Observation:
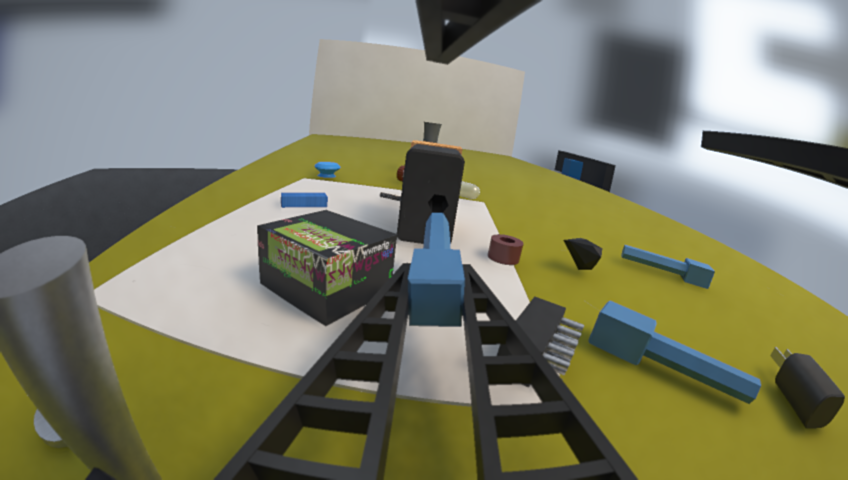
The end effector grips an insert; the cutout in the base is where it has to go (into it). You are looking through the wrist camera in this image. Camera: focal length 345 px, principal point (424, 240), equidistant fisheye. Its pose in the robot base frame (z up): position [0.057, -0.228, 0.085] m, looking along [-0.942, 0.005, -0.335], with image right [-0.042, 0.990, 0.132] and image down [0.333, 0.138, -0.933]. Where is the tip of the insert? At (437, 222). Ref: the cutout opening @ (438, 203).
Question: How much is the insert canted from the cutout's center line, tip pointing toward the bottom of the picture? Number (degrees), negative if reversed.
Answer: 0

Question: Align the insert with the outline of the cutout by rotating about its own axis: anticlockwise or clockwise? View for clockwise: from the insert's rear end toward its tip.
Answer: clockwise

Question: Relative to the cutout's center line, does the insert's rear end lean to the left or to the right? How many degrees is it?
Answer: 0°

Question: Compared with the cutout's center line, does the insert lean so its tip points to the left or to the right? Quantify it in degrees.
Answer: 0°

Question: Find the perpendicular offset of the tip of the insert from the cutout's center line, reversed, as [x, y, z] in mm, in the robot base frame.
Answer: [0.0, 0.3, 1.3]

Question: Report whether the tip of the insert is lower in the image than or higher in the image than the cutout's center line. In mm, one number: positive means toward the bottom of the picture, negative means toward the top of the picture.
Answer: 1

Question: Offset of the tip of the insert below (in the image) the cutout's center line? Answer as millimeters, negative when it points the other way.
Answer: 1

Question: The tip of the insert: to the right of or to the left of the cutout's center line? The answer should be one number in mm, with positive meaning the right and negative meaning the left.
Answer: 0

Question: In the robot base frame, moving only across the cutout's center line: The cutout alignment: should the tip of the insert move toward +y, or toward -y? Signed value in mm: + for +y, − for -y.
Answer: 0

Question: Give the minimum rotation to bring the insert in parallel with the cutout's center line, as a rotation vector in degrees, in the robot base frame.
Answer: [0, 0, 0]

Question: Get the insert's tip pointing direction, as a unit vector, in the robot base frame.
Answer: [-1.00, 0.00, 0.00]

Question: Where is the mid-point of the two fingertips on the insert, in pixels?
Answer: (436, 269)

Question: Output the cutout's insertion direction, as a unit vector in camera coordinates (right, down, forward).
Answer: [0.04, -0.33, 0.94]

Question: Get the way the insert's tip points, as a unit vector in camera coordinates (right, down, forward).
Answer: [0.04, -0.33, 0.94]

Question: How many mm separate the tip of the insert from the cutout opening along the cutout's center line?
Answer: Unclear when looking along the axis: about 33 to 57 mm. A look from the side would settle it.

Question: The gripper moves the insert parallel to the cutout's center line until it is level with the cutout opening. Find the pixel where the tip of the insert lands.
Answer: (437, 205)
